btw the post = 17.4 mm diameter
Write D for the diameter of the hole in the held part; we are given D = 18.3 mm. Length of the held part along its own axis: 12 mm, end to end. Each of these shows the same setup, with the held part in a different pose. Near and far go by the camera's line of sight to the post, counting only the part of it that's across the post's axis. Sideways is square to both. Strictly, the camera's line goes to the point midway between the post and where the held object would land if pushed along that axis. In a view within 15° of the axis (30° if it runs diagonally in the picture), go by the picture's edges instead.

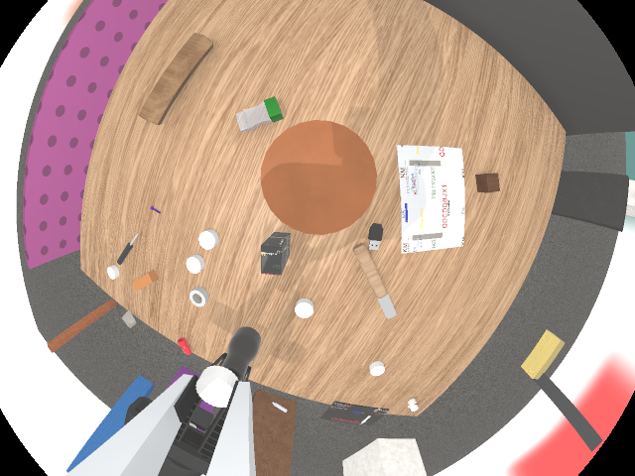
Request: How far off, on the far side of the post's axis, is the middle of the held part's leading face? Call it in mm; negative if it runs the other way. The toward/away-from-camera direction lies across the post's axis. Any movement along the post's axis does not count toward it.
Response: -4
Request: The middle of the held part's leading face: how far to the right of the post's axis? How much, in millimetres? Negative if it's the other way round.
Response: -4
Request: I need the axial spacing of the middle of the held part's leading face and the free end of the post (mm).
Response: 13

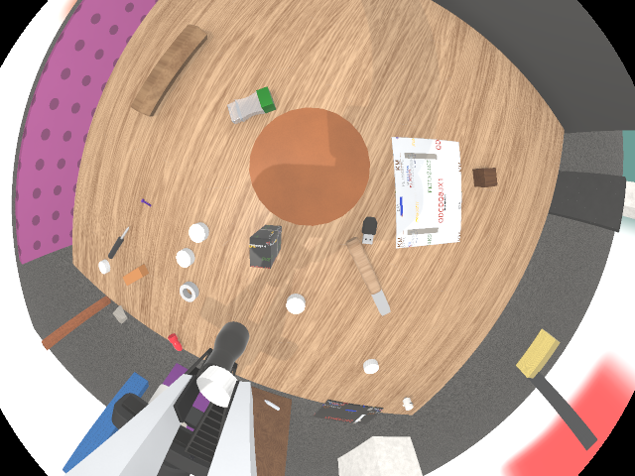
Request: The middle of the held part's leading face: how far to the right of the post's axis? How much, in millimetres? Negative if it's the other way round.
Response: +7
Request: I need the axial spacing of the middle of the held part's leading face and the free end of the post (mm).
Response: 7

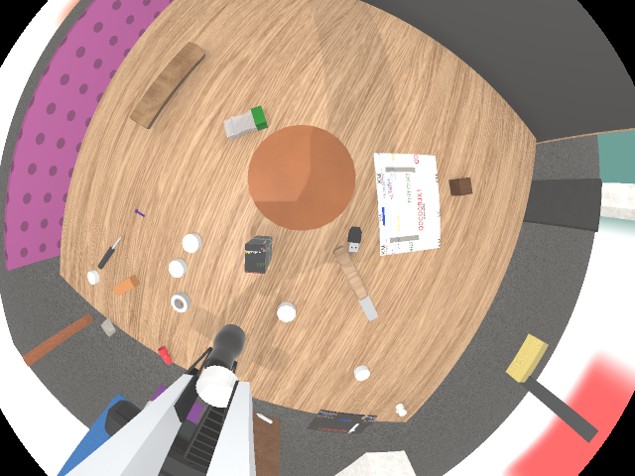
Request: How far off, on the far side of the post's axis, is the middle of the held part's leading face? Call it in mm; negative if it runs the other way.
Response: +2
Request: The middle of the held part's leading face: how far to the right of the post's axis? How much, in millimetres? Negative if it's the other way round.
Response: +5
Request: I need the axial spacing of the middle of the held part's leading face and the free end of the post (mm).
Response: 9
